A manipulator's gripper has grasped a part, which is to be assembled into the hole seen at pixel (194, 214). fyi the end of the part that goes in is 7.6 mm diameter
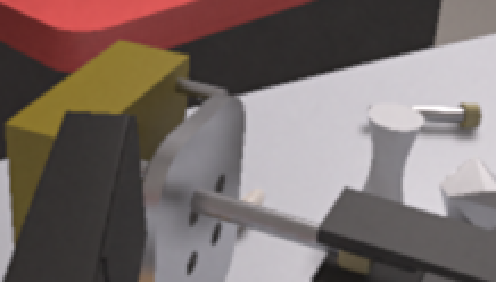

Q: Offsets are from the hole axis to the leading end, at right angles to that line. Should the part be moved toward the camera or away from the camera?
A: away from the camera
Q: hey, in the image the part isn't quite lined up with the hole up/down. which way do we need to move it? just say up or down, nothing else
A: down
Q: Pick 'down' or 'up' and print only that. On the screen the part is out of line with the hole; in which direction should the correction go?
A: down
